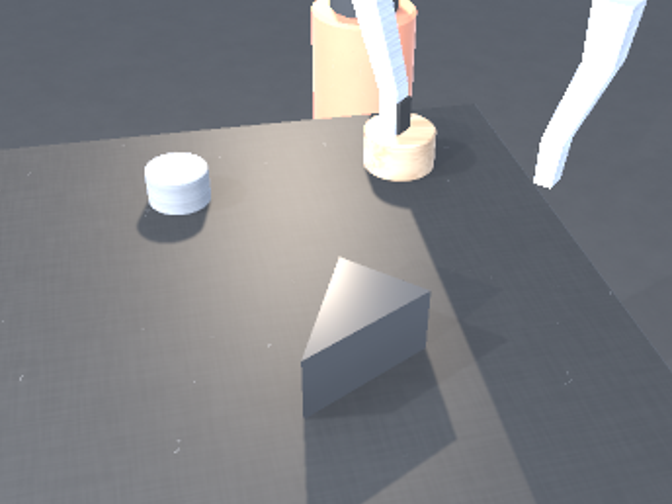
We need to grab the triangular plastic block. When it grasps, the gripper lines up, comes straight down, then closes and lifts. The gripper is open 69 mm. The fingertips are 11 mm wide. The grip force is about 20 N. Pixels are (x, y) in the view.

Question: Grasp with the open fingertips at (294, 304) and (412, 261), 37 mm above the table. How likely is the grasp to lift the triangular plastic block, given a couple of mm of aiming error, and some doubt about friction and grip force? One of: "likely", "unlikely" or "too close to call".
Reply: too close to call
